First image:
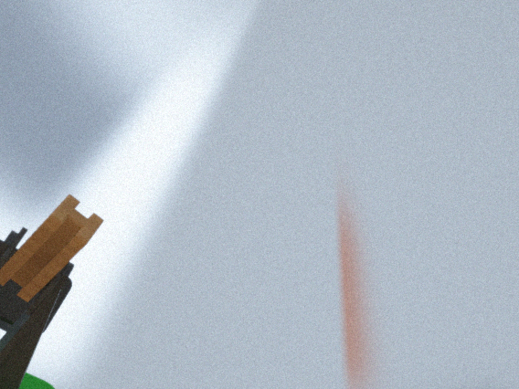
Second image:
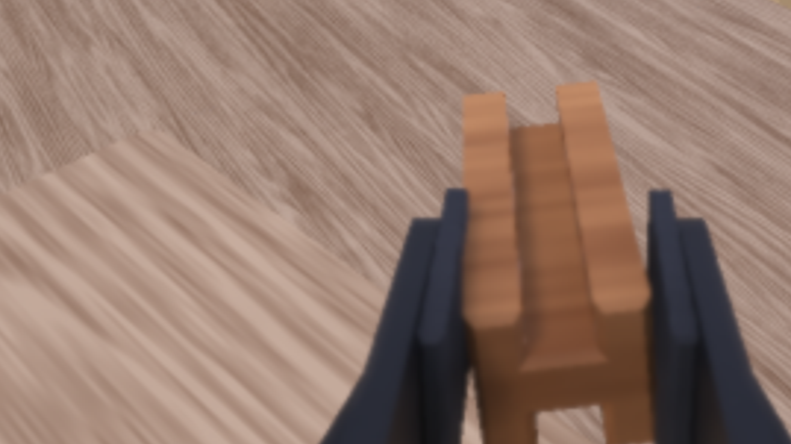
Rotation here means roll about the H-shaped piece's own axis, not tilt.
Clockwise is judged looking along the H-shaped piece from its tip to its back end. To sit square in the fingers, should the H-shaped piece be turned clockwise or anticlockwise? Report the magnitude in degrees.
anticlockwise, 5.3°
